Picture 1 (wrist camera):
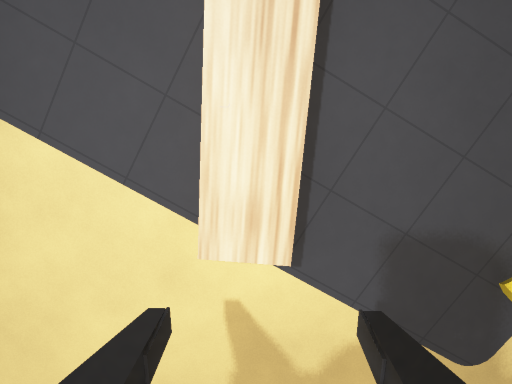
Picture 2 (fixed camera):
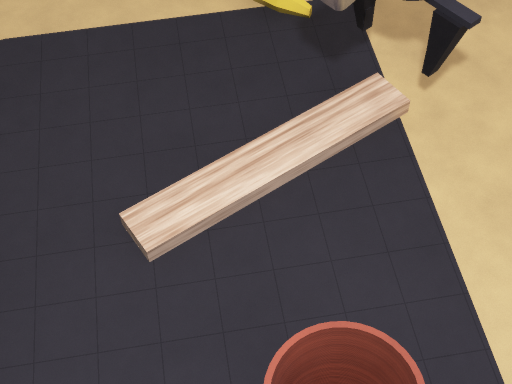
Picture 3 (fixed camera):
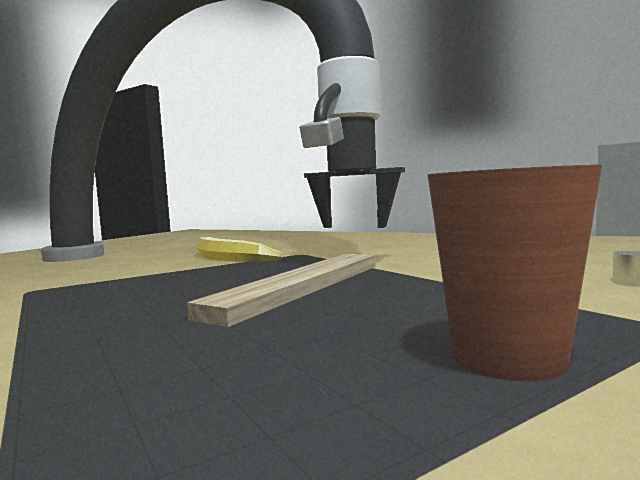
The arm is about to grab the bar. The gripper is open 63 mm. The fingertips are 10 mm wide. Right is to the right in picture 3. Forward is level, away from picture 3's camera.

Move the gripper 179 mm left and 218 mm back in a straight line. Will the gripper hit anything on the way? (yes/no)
no
